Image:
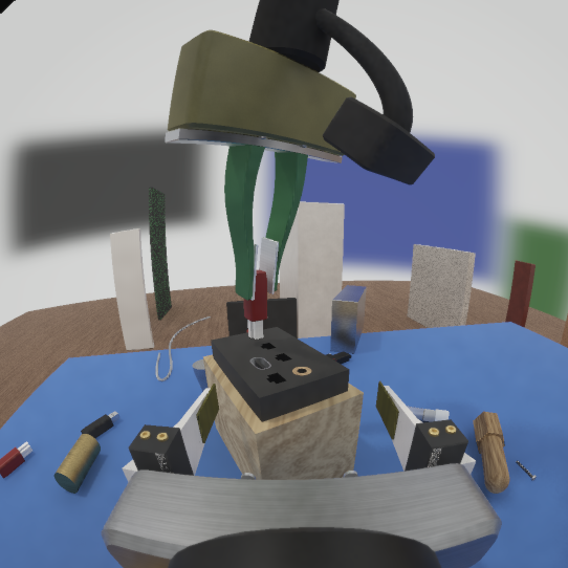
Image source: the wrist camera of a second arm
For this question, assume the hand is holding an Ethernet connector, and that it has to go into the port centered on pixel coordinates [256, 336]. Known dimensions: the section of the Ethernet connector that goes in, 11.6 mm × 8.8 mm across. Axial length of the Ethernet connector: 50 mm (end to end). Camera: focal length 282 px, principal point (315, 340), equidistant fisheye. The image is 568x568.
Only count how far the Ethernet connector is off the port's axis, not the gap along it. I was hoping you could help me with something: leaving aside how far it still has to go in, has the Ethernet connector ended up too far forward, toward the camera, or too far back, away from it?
forward
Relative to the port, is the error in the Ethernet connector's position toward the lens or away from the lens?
Toward the lens
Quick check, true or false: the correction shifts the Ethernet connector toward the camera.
False
